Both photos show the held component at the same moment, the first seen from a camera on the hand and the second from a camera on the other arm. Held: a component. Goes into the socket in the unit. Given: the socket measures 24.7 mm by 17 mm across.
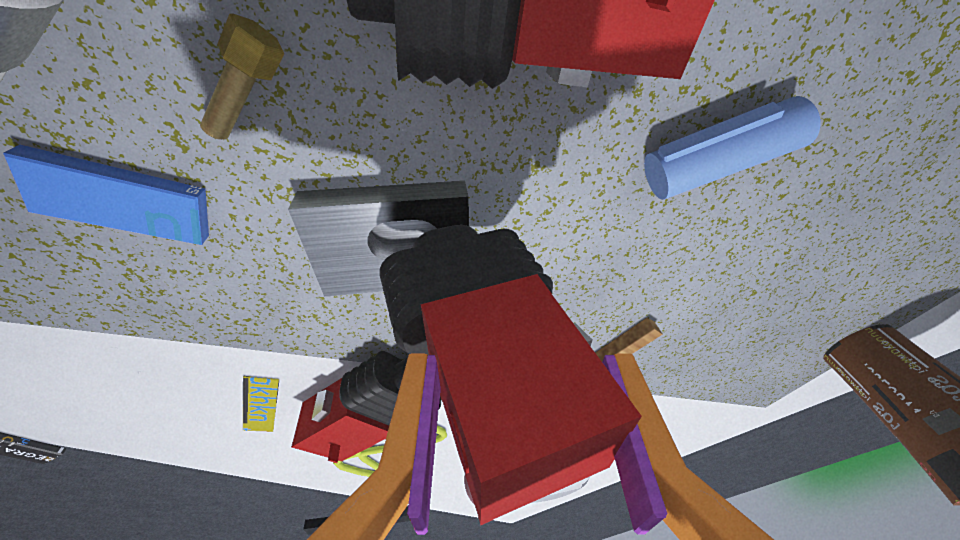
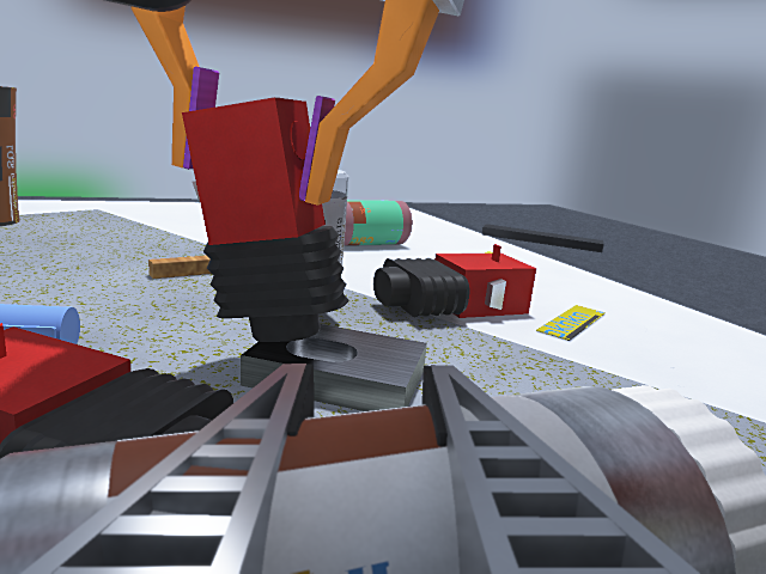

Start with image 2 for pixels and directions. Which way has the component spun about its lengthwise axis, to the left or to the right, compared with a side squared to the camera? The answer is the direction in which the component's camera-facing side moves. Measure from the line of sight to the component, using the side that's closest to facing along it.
left
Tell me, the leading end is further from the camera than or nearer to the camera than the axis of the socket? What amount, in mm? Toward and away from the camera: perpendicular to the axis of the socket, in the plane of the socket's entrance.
further, 6 mm
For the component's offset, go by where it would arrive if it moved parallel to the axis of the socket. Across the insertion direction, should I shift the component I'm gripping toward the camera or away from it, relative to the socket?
I should shift it toward the camera.
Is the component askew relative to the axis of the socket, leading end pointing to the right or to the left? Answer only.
right
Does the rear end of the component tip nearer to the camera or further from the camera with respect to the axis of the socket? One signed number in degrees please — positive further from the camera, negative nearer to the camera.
4
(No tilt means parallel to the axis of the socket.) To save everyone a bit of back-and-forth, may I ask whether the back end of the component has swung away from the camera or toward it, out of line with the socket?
Away
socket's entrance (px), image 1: (405, 241)
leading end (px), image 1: (445, 246)
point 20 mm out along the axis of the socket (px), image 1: (403, 282)
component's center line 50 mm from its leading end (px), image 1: (503, 365)
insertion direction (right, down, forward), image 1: [-0.13, -0.66, 0.74]
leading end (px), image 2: (287, 333)
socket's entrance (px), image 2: (321, 349)
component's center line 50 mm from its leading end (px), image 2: (261, 189)
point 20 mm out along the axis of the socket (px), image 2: (325, 293)
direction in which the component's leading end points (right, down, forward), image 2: [0.13, 0.96, 0.24]
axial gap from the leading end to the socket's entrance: 3 mm
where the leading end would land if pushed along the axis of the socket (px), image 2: (286, 341)
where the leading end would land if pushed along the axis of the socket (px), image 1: (444, 241)
